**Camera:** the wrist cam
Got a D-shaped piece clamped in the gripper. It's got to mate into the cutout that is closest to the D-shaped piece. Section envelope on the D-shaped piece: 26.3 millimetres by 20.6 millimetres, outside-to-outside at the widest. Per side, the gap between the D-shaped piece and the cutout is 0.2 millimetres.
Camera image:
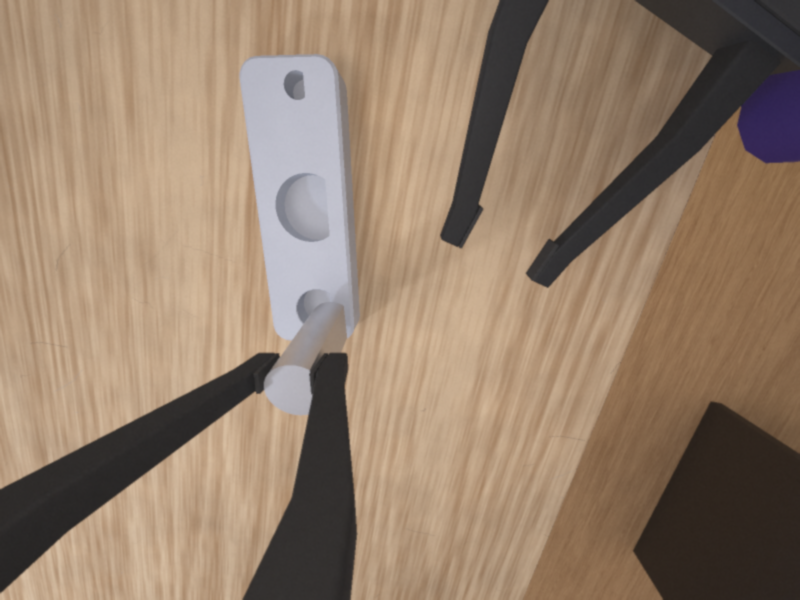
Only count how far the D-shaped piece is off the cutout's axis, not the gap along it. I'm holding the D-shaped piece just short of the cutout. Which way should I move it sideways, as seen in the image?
Left.

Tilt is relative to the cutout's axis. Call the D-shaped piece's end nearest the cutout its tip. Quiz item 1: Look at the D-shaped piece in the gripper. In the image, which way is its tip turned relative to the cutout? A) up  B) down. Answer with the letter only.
A

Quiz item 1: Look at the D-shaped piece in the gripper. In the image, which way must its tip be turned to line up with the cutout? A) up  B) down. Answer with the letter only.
B

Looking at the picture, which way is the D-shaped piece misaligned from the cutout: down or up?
Down
